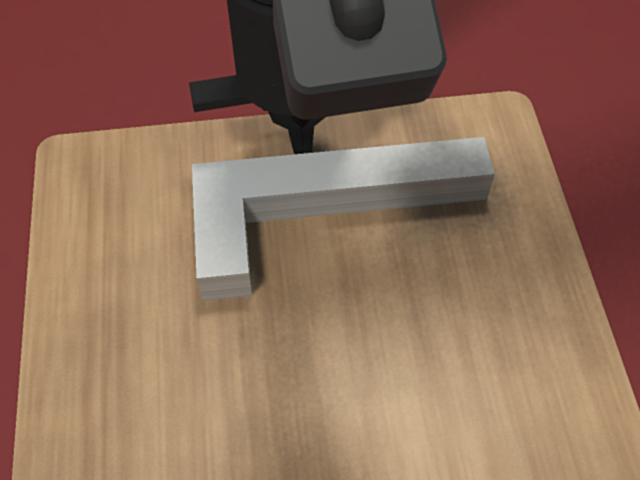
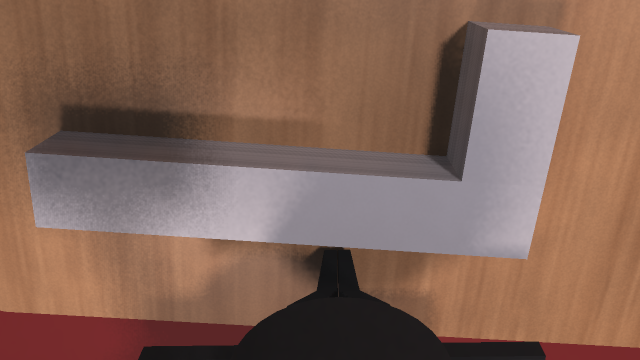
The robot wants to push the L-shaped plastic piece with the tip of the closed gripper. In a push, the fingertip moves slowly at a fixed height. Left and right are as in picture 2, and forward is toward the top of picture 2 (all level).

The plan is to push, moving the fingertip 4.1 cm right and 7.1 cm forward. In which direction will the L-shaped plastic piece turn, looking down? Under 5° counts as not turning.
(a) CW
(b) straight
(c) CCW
c

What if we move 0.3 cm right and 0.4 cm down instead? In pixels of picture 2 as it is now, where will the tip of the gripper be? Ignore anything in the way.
(347, 263)
